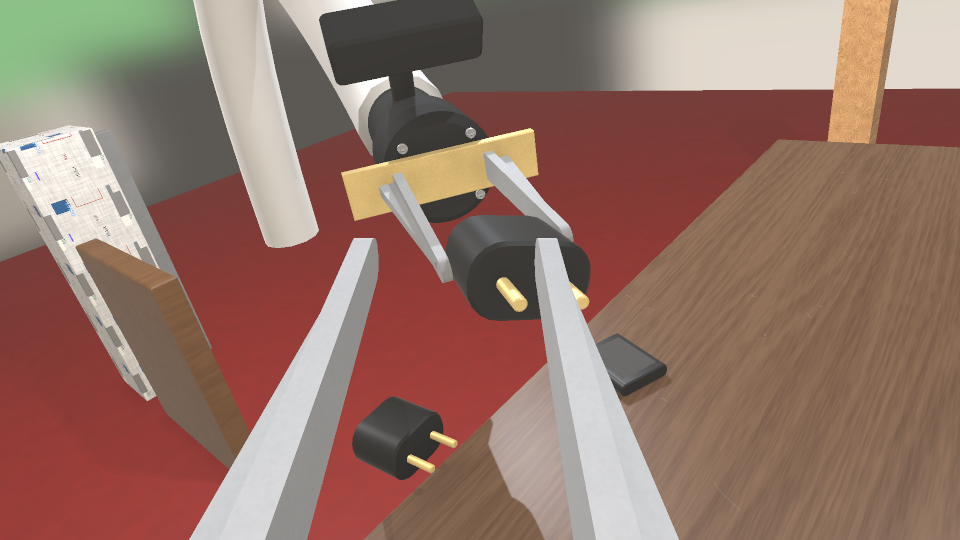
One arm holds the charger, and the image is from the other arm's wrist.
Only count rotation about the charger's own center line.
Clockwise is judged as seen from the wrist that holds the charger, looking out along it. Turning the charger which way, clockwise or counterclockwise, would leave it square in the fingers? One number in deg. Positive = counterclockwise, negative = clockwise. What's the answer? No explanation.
-15
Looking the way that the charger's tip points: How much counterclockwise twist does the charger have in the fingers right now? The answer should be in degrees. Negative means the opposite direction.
+15
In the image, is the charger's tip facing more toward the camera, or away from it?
toward
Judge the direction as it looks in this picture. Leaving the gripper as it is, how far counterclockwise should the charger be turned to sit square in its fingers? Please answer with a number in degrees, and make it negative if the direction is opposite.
+15
